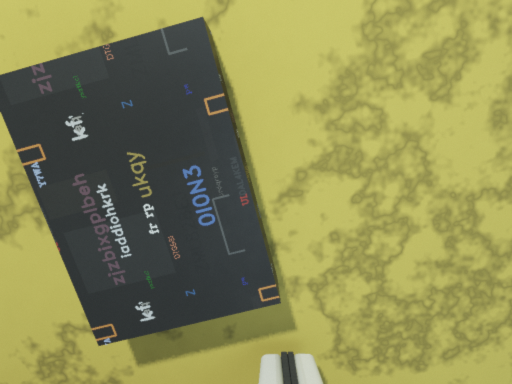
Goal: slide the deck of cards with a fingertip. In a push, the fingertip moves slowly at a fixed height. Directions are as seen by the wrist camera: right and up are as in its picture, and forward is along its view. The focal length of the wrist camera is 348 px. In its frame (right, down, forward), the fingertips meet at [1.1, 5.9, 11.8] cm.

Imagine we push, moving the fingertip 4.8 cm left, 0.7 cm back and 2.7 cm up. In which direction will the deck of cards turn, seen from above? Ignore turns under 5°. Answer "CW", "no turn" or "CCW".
CW
